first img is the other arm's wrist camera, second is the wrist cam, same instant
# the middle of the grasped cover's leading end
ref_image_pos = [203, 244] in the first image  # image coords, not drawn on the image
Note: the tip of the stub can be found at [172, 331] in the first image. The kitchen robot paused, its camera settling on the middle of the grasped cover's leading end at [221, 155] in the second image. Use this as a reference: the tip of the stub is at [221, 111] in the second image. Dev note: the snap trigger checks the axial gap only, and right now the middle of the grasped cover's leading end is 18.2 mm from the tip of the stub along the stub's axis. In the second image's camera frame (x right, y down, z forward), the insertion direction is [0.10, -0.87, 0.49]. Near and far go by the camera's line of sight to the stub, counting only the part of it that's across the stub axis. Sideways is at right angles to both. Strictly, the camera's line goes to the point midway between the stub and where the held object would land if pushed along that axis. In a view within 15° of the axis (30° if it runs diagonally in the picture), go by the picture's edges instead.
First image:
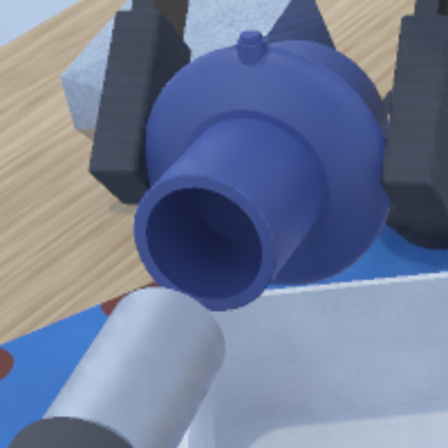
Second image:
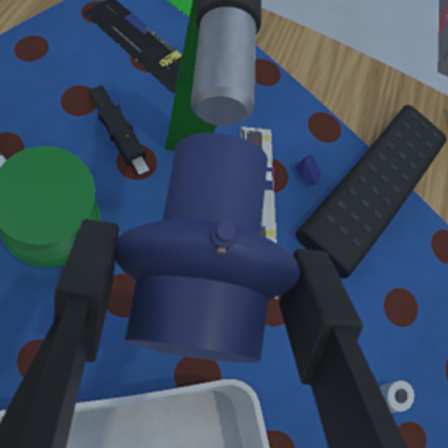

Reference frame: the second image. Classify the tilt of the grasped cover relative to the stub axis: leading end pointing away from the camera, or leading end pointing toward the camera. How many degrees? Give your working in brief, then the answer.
If it were straight, the grasped cover would be seen about 59° from end-on
It's seen about 63° from end-on
Its back end leans 63 - 59 = 4° away from the camera, so its leading end points toward the camera
Final answer: Toward, 4 degrees
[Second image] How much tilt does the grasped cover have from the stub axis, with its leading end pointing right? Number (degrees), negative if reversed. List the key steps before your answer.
Leading end at [221, 155]
50 mm back along its center line: [194, 342]
If it were straight, that would be at [205, 341]
The difference has a component of 11.7 px left
At about 4.26 px/mm, that's 11.7 / 4.26 = 2.7 mm
Its back end leans asin(2.7 / 50) = 3° that way, so its leading end points right
Final answer: 3
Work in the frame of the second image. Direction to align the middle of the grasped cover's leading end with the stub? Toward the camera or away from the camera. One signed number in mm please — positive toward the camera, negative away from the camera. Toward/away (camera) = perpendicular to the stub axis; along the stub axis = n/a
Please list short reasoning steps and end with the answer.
The second image: leading end at [221, 155], stub at [221, 111]
The first image: leading end at [203, 244], stub at [172, 331]
Let g be the gap along the axis, d the offset away from the second image's camera, and s the offset to the right in the second image
s ≈ 0.9 mm
In the second image it looks 11.8 mm out along the axis: 0.81 g + 0.58 d = 11.8
In the first image it looks 14.9 mm out along the axis: 0.64 g - 0.69 d - 0.33 s = 14.9
Solving: g = 18.2 mm, d = -5.1 mm
Final answer: -5.1
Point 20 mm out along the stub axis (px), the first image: [211, 265]
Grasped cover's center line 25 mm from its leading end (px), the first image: [255, 182]
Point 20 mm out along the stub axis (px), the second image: [217, 170]
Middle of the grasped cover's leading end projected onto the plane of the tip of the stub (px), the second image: [225, 101]
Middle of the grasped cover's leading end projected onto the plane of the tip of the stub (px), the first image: [166, 304]
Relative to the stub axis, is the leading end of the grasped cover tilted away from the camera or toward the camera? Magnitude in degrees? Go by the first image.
Toward, 2 degrees
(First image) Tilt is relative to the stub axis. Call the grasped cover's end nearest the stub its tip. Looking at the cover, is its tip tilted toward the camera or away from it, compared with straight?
toward
